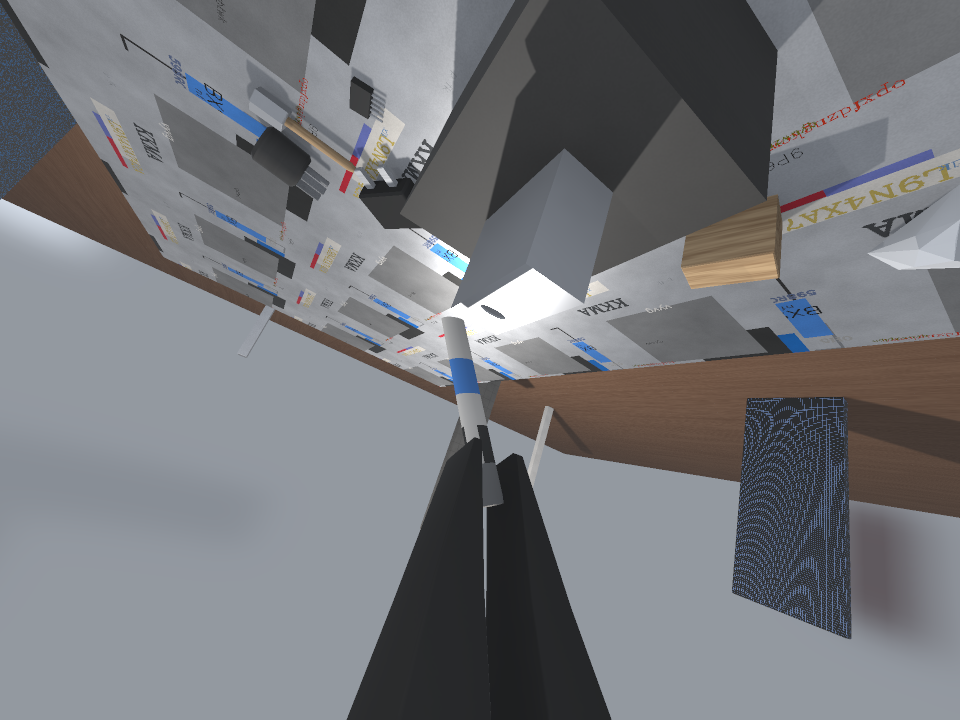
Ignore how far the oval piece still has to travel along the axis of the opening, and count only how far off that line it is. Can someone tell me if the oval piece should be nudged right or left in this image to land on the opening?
It should be nudged right.
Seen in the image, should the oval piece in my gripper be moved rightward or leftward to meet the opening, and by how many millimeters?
Rightward, 13.7 mm
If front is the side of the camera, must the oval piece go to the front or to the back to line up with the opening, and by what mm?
To the front, 7.9 mm.
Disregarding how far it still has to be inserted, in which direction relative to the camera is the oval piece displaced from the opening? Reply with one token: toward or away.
away
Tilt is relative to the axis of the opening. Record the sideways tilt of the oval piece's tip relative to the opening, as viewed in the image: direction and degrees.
Left, 28°
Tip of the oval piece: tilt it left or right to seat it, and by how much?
Right by 28°
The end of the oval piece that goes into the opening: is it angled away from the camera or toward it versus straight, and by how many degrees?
Away from the camera, 15°
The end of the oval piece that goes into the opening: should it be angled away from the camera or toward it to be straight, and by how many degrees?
Toward the camera, 15°
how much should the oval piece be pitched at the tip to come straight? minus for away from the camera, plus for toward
+15°
